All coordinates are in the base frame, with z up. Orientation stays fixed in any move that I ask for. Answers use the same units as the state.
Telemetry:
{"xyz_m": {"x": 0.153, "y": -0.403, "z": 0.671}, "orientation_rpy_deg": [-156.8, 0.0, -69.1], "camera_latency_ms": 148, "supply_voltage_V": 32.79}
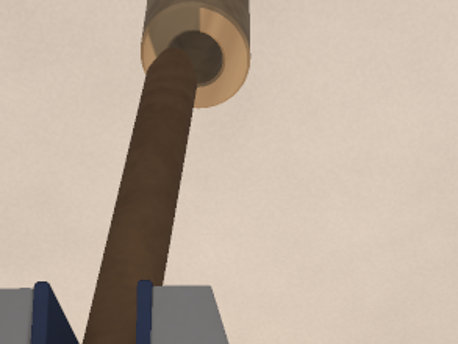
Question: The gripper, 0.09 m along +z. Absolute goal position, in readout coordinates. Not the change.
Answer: {"x": 0.153, "y": -0.403, "z": 0.761}

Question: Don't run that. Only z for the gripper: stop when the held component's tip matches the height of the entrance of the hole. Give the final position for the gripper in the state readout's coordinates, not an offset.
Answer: {"x": 0.153, "y": -0.403, "z": 0.671}
